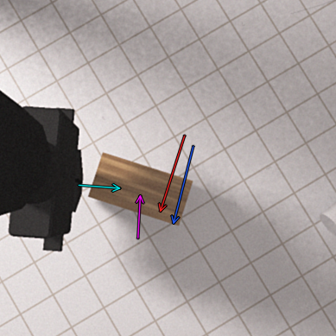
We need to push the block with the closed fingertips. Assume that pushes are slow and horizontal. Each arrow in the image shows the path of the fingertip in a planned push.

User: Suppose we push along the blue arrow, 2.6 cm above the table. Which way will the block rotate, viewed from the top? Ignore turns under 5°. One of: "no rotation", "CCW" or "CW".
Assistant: CW
